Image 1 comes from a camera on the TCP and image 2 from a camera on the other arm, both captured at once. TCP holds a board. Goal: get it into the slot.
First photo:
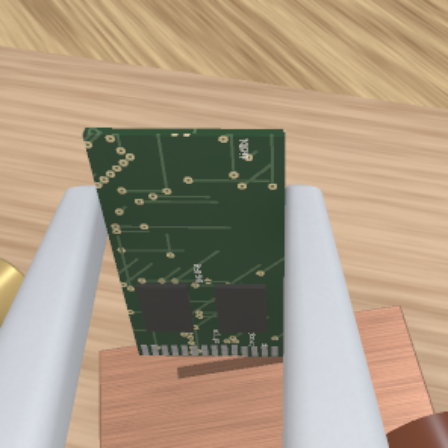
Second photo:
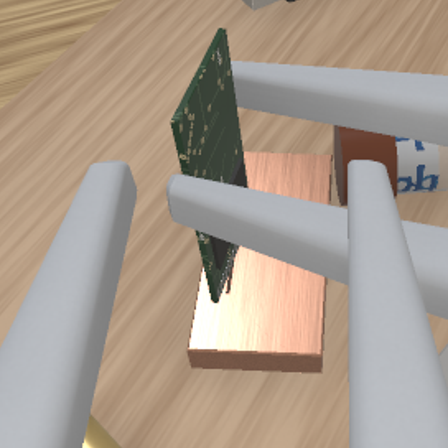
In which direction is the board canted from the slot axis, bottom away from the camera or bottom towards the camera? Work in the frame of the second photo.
Towards
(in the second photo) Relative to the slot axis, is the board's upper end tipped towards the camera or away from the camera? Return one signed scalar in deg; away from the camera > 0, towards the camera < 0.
2
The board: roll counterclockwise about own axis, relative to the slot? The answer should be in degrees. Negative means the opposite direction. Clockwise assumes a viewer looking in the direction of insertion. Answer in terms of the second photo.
-10
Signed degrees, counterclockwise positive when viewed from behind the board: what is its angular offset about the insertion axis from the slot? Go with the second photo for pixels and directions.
-10
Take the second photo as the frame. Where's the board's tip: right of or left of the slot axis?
Left
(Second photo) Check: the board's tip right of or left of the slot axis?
Left
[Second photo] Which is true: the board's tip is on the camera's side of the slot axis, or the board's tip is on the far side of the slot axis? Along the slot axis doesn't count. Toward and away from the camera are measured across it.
Camera's side
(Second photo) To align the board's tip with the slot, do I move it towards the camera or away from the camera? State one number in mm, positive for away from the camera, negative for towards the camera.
7.3
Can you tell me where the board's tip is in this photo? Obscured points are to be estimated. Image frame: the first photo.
(212, 353)
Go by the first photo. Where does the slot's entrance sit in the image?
(250, 361)
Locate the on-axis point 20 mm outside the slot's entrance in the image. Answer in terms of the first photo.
(243, 307)
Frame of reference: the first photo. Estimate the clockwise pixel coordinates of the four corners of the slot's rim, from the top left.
(176, 367), (320, 345), (322, 356), (177, 378)
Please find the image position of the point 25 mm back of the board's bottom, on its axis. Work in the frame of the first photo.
(202, 275)
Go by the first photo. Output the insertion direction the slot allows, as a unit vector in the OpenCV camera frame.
[0.02, 0.64, 0.77]
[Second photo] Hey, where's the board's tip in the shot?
(232, 256)
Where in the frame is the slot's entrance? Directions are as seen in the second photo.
(238, 245)
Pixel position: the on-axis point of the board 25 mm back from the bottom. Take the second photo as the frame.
(220, 188)
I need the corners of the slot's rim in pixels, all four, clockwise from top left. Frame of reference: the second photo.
(239, 201), (249, 201), (236, 294), (225, 294)
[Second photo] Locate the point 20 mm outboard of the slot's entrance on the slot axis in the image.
(231, 196)
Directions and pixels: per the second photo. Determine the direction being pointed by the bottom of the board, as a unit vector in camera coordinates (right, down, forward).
[0.02, 0.66, 0.75]
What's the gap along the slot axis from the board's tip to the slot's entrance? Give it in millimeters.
5.5 mm
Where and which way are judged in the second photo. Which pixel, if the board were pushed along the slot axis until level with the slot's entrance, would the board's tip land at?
(234, 268)
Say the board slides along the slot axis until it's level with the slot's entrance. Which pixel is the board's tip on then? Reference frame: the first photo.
(214, 367)
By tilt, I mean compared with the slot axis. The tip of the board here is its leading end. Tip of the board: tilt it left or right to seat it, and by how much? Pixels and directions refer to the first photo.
Right by 2°
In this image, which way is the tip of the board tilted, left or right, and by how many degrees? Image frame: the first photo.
Left, 2 degrees
